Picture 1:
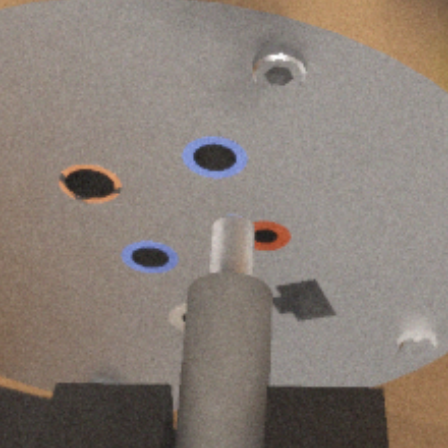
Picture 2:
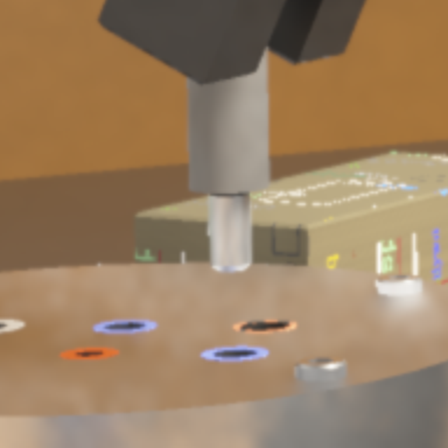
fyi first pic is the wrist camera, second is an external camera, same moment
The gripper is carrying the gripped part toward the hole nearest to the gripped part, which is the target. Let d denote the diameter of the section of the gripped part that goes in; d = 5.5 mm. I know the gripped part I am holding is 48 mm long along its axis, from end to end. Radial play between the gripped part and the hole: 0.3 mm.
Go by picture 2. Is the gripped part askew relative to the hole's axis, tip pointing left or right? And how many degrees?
0 degrees
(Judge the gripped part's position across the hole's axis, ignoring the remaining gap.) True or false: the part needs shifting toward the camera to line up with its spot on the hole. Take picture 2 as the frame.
False
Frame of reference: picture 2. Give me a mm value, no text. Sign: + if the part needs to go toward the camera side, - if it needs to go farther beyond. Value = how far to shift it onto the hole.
-3.7
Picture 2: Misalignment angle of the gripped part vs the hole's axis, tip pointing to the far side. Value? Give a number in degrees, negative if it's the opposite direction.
0
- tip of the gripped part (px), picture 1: [234, 223]
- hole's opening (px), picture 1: [214, 157]
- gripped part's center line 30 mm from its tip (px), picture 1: [222, 435]
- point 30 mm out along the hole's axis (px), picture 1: [200, 348]
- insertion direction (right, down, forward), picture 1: [0.02, -0.83, 0.56]
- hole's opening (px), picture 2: [235, 353]
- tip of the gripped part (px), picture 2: [230, 269]
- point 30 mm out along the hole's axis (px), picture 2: [231, 133]
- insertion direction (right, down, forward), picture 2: [0.01, 1.00, 0.04]
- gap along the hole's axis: 12.2 mm
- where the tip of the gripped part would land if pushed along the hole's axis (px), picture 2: [232, 359]
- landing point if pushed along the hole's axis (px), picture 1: [238, 150]
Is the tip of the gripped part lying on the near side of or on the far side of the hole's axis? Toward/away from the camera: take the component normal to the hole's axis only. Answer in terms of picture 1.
near side
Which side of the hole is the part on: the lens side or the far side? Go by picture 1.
the lens side
